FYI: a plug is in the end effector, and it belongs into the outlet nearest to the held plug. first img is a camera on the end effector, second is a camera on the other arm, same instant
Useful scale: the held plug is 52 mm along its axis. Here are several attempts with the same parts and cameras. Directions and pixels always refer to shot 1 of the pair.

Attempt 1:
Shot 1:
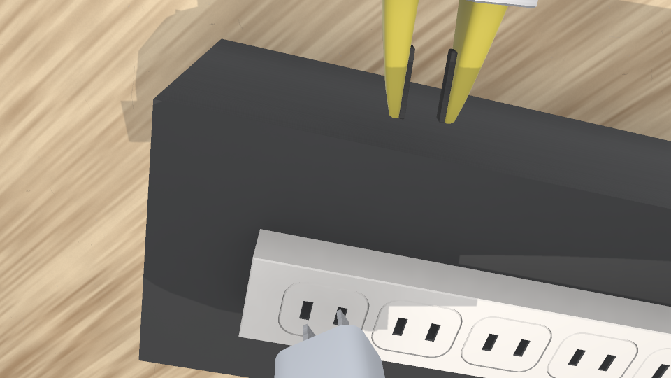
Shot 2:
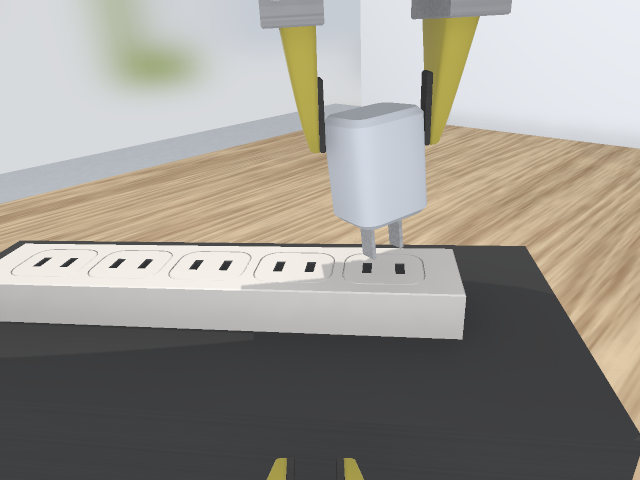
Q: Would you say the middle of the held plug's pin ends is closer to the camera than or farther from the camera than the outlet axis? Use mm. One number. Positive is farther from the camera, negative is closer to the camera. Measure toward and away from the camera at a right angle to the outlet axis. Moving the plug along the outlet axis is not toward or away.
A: -4.7
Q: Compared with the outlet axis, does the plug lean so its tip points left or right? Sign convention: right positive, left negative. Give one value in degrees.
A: -4

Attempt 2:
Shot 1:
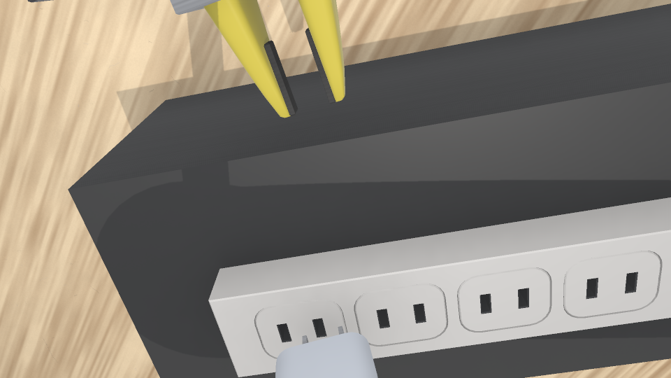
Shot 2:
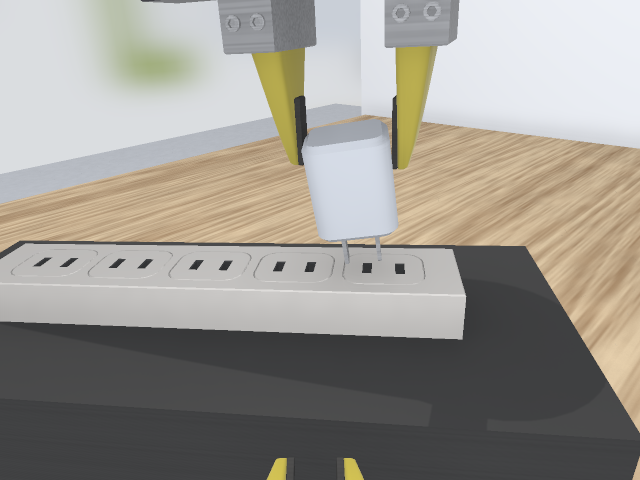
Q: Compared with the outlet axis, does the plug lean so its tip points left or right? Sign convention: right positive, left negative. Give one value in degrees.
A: -4

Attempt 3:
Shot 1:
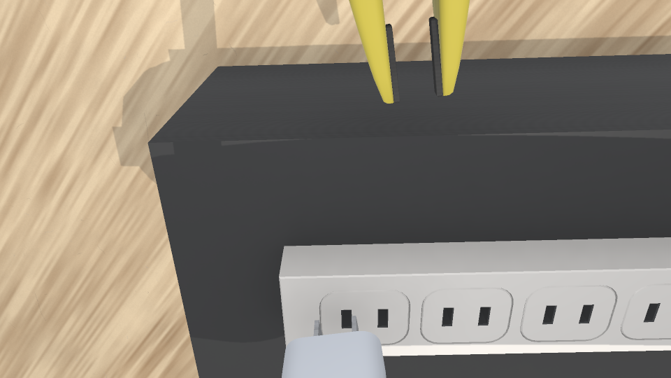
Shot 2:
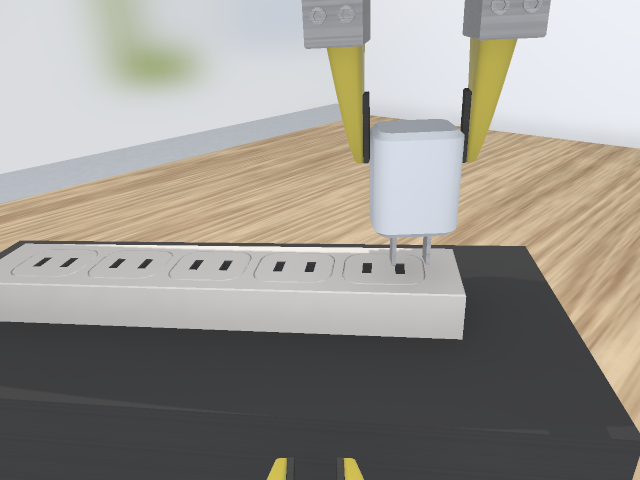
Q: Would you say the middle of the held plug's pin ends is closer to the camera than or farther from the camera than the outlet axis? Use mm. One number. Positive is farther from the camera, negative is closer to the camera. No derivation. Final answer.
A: -1.3
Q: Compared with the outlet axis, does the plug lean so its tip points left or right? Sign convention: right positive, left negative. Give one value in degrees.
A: 1
